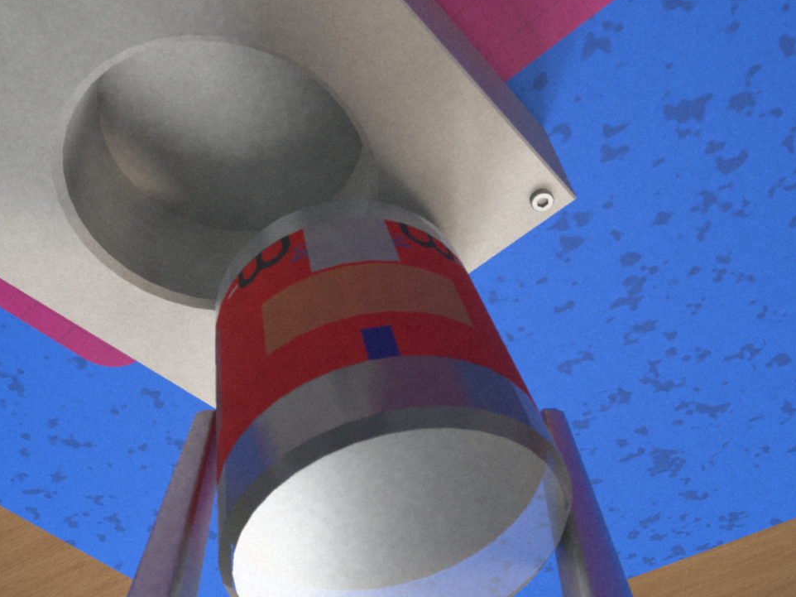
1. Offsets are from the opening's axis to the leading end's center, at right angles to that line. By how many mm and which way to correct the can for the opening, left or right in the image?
27.0 mm left
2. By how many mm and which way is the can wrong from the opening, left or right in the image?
27.0 mm right
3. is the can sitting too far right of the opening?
yes
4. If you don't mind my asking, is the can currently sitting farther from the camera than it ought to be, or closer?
farther
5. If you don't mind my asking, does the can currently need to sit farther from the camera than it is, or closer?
closer
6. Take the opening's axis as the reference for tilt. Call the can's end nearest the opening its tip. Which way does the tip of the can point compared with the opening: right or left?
Left
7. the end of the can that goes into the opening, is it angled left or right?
left
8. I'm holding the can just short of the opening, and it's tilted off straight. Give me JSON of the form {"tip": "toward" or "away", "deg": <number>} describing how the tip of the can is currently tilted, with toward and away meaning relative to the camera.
{"tip": "away", "deg": 6}
